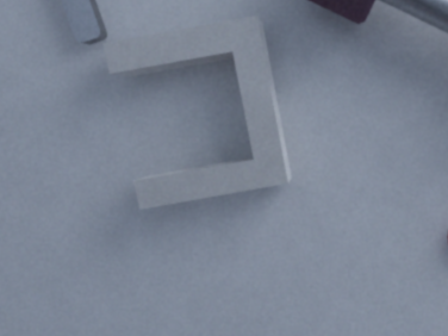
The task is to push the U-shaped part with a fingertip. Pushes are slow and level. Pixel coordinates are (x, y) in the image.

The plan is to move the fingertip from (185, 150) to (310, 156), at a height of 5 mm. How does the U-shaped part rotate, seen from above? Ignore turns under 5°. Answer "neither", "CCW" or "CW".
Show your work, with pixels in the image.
In the image, it goes mostly right.
The center of mass is at (217, 111).
The push's line passes below the center of mass.
Pushing right, below the center of mass, turns it counterclockwise.
Answer: CCW
